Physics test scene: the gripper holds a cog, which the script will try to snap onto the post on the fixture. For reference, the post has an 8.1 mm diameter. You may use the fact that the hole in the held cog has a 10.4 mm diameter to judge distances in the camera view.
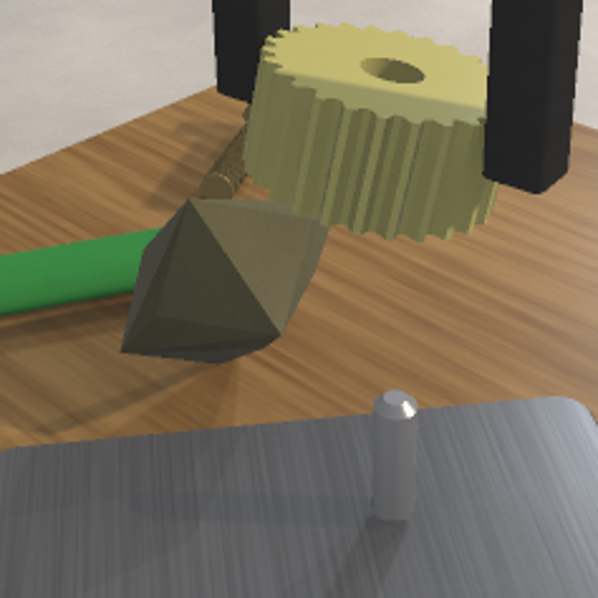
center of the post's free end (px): (395, 397)
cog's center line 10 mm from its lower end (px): (380, 122)
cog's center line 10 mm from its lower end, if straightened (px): (368, 123)
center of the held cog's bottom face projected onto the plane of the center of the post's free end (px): (365, 407)

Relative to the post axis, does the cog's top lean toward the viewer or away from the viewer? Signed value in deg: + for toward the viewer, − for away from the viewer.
-4

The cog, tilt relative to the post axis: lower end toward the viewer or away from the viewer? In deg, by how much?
4° toward

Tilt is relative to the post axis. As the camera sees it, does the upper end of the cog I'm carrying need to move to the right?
No

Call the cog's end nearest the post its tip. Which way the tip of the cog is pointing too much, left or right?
It points too much to the left.

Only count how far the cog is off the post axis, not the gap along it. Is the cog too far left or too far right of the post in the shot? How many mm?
Left, 5.3 mm

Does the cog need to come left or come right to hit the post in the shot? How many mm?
Right, 5.3 mm

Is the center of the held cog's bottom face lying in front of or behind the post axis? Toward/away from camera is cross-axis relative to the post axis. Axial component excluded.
in front

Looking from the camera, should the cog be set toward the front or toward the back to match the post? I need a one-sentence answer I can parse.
It should be set toward the back.
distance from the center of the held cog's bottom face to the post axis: 0.62 cm
